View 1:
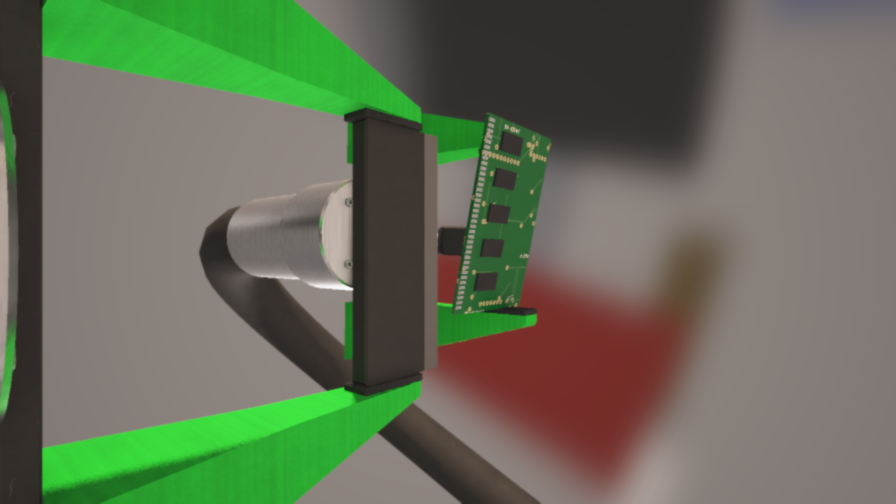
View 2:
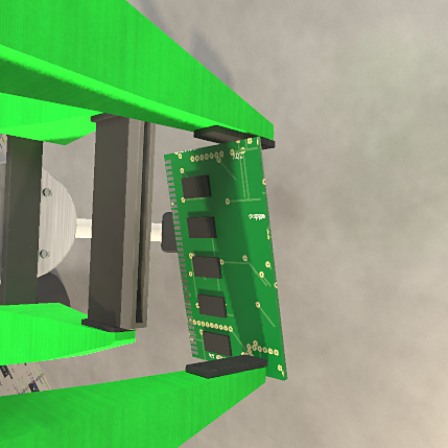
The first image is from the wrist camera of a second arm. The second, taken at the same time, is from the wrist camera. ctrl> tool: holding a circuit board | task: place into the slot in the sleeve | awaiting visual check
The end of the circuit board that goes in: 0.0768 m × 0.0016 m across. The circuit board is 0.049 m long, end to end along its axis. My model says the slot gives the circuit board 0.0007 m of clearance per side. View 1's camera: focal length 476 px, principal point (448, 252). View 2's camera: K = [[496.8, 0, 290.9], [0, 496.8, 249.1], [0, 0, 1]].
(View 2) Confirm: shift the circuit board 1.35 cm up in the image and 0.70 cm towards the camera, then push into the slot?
Not yet. Twist the circuit board 12 deg clockwise, as seen from its back end. Then make that move, and slide it straight in.
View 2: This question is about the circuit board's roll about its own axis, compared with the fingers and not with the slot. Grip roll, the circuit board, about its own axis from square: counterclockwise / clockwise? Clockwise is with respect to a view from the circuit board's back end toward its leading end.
Counterclockwise
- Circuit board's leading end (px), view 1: (469, 216)
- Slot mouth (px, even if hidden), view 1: (430, 251)
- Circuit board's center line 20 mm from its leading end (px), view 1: (498, 219)
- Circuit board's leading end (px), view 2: (179, 258)
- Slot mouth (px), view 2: (143, 221)
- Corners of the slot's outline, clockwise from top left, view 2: (144, 119), (151, 121), (142, 321), (136, 322)
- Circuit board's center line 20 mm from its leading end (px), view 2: (214, 260)
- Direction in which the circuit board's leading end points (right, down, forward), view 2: [-0.74, -0.02, 0.67]
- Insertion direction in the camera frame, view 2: [-0.76, -0.04, 0.64]
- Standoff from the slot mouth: 1.38 cm
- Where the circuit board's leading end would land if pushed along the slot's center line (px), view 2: (158, 256)
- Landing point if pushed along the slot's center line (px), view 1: (445, 213)
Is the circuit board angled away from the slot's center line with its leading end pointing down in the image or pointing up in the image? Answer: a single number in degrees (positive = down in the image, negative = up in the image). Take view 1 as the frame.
-1
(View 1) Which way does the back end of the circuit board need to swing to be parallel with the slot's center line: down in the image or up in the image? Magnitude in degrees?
1 deg up
